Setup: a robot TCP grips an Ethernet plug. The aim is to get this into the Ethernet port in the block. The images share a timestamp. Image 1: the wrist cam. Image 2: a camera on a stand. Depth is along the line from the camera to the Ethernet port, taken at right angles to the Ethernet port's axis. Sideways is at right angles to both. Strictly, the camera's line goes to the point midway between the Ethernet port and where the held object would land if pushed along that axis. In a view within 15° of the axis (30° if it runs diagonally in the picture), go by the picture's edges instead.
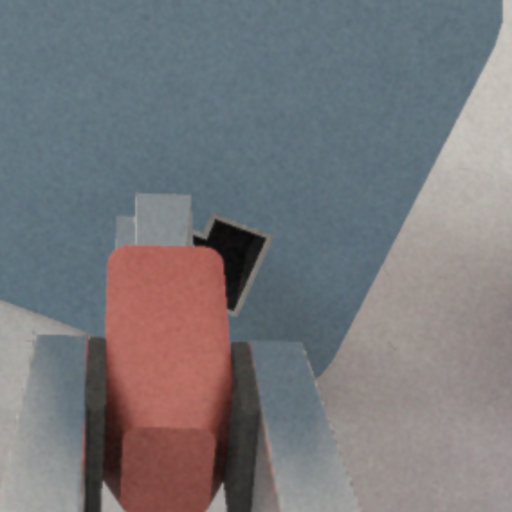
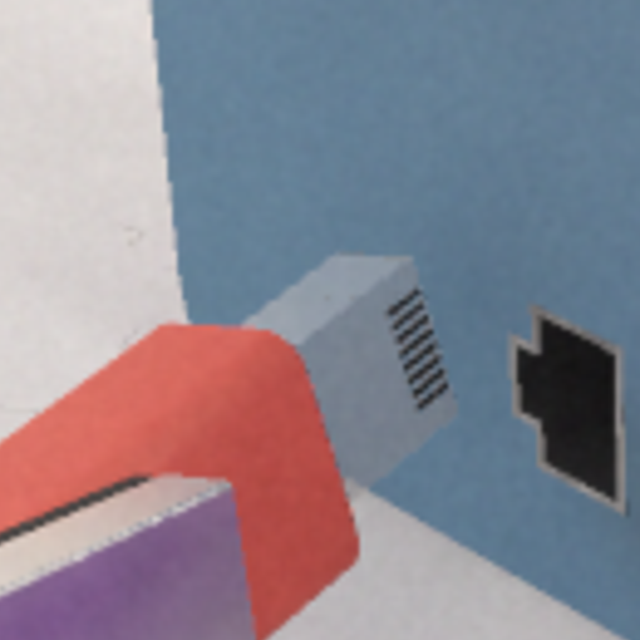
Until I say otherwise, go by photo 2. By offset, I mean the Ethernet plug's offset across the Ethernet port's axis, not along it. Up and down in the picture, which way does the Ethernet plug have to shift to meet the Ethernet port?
Down
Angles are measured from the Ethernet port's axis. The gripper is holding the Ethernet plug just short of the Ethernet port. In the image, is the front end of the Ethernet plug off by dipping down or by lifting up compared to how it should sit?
up
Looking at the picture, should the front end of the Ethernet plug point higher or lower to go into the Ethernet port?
lower
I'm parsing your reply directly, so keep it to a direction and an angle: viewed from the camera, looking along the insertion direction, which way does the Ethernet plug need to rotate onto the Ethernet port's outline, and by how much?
clockwise 16°
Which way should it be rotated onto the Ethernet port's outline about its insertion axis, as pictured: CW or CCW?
CW
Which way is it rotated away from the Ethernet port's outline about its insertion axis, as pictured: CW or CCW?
CCW
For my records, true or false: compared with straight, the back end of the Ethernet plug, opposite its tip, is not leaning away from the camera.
True
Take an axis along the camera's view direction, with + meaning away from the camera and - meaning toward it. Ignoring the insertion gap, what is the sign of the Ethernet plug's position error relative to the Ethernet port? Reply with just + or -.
+
